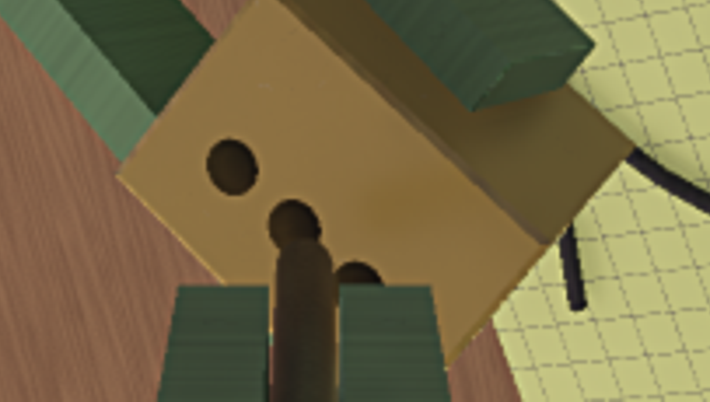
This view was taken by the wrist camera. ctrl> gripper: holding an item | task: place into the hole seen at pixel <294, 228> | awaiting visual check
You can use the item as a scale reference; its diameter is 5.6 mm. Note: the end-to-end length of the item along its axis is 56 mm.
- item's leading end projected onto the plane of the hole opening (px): (341, 236)
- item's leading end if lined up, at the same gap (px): (255, 258)
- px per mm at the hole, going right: 9.2
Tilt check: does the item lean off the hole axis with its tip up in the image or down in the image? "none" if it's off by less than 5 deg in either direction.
none
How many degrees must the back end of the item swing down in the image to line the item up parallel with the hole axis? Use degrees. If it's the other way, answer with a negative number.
0
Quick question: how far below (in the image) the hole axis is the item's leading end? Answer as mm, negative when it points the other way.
0.3
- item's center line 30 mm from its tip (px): (304, 394)
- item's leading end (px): (304, 267)
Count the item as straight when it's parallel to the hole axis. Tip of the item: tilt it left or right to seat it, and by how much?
Right by 22°
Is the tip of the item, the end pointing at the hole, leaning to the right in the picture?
No
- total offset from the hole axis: 5.1 mm
